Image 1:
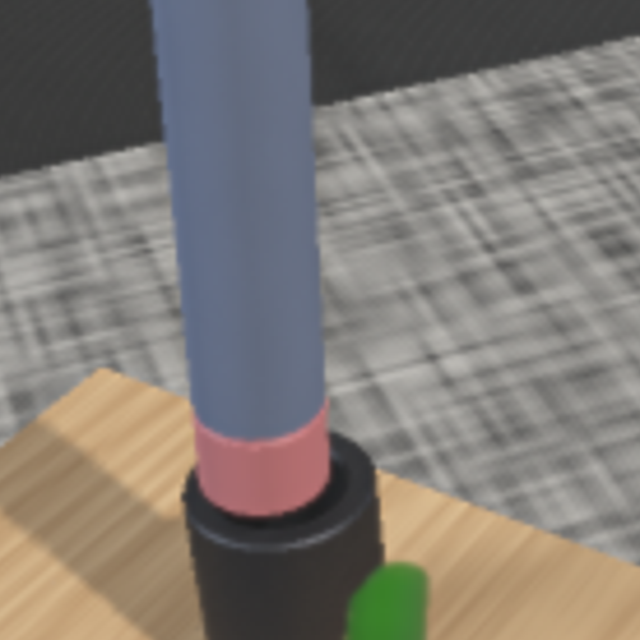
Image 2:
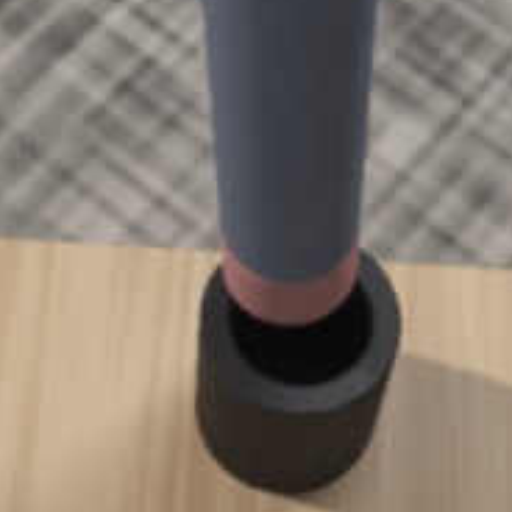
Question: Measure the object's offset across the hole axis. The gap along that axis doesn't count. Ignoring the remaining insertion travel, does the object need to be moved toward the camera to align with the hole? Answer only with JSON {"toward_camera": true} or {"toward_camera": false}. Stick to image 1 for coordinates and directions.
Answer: {"toward_camera": false}

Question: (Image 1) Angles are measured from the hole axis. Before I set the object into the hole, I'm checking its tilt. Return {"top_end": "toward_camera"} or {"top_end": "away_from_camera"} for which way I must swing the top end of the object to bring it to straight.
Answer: {"top_end": "away_from_camera"}

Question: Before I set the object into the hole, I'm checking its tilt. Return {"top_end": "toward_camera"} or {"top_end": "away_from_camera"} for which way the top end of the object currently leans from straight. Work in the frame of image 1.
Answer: {"top_end": "toward_camera"}

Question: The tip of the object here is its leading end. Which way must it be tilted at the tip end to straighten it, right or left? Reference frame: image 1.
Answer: right

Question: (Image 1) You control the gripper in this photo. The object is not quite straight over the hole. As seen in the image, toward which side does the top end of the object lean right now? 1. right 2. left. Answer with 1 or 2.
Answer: 1

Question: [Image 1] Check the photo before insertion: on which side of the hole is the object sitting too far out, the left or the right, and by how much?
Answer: The left, 1.6 mm

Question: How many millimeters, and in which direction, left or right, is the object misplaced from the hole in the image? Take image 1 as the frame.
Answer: 1.6 mm, left

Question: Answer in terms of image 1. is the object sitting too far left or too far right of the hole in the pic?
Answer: too far left
